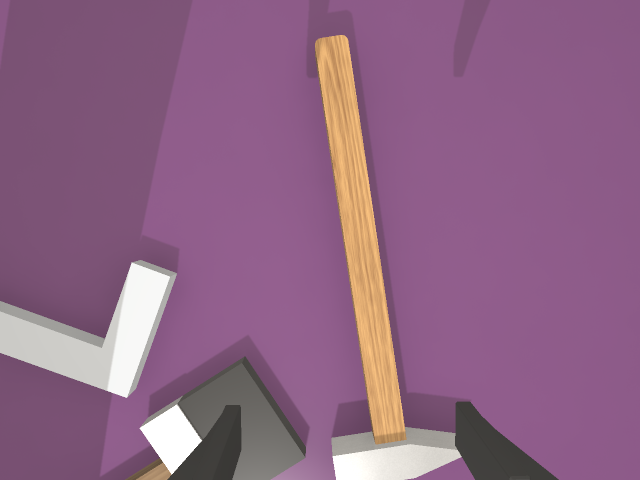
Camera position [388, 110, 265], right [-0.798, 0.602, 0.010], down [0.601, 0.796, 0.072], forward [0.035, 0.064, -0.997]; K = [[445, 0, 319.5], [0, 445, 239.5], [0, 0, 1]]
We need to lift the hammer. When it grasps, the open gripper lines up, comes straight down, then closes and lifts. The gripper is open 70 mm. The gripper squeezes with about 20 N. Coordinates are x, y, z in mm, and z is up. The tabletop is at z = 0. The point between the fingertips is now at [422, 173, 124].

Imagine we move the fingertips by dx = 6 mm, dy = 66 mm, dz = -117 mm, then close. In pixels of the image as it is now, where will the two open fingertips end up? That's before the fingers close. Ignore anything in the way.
[333, 421] and [449, 419]

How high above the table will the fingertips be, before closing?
7 mm

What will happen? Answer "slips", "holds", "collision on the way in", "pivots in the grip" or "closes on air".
holds

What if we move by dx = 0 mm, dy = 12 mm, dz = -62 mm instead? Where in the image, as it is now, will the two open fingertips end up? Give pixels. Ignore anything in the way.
[279, 381] and [428, 379]

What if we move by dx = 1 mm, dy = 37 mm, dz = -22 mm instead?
[308, 475] and [491, 472]

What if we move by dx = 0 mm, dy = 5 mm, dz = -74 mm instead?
[272, 361] and [414, 359]

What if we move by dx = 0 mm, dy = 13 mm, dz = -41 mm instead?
[276, 402] and [442, 400]
